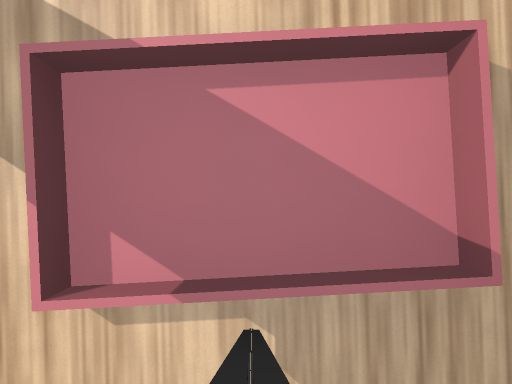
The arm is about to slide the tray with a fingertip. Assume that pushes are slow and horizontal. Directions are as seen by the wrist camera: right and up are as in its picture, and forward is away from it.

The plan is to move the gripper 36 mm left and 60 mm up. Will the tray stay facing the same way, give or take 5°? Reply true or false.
false

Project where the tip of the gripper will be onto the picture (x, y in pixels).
[171, 209]

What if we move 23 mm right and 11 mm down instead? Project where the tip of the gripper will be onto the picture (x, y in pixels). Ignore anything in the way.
[303, 368]

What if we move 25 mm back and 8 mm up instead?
[250, 352]

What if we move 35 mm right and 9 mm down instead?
[329, 363]
